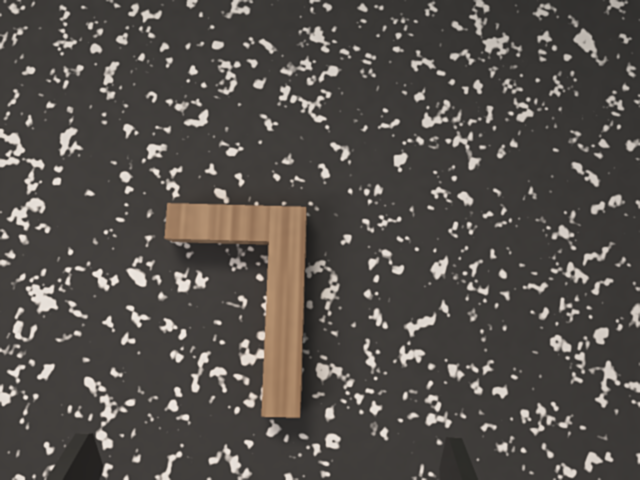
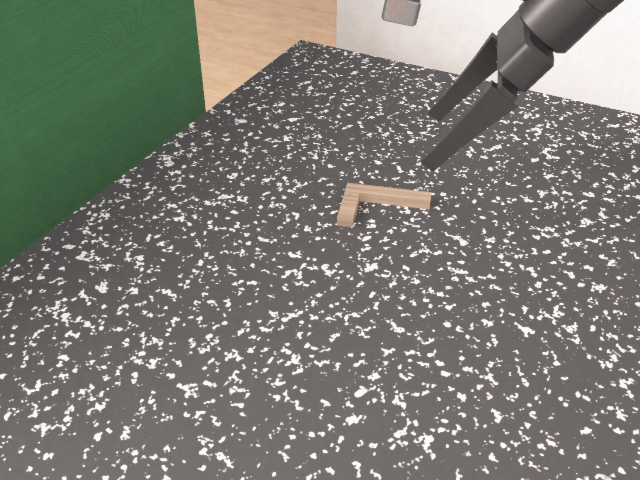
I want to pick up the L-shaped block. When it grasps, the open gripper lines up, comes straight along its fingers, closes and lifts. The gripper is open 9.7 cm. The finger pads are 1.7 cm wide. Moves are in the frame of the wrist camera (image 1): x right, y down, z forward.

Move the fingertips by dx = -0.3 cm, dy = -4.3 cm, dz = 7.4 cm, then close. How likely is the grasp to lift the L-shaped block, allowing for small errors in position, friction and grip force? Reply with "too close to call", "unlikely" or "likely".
too close to call

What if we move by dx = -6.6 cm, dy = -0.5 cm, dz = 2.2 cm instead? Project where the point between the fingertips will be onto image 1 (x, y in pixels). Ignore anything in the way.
(81, 402)
